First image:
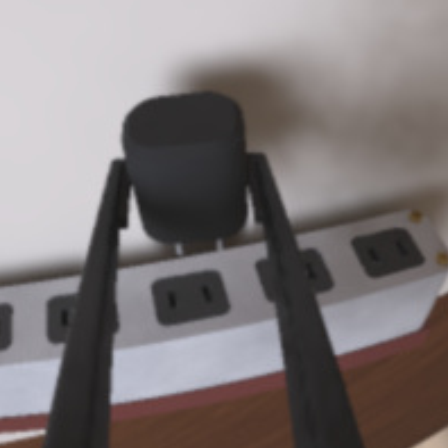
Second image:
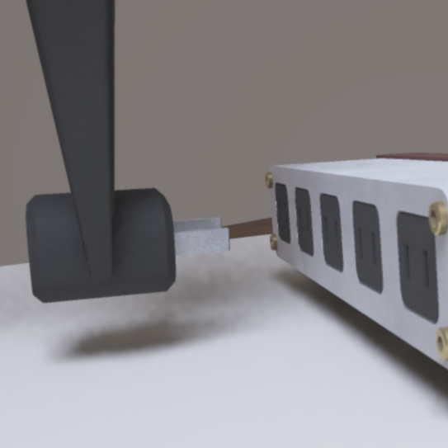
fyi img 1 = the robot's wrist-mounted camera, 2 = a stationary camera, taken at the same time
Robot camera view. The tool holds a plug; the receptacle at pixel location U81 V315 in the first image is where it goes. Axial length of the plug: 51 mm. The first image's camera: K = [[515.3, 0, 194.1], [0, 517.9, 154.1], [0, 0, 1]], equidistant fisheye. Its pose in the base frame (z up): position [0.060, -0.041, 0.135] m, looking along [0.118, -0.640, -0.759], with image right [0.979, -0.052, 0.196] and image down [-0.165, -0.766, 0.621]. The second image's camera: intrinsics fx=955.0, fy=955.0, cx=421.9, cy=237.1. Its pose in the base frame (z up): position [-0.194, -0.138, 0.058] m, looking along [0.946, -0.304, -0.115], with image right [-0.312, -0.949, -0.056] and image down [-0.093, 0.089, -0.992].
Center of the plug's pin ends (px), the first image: (199, 246)
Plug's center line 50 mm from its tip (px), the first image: (181, 120)
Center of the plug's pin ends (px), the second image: (225, 233)
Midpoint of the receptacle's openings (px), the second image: (366, 245)
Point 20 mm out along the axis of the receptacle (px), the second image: (285, 253)
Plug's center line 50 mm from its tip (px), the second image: (33, 248)
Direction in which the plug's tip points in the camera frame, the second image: [0.93, -0.08, 0.35]
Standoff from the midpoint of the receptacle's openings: 29.0 mm
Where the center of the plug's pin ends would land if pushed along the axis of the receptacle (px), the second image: (327, 224)
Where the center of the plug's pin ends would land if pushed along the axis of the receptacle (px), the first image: (203, 297)

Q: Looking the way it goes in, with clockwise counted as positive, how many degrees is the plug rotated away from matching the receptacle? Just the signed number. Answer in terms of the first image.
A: +9

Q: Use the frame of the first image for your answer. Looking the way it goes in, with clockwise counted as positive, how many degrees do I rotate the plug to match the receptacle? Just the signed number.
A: -9

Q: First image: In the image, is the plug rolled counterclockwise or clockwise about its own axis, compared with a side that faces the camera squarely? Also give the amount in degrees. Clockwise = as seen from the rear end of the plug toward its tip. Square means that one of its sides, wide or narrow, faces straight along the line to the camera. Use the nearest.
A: Clockwise, 4°

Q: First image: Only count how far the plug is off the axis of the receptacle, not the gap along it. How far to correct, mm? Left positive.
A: 44.2 mm

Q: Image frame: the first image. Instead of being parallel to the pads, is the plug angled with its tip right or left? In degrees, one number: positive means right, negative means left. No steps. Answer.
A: 4

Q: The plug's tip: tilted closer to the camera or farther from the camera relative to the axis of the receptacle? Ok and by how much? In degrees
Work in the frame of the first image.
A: Farther, 1°
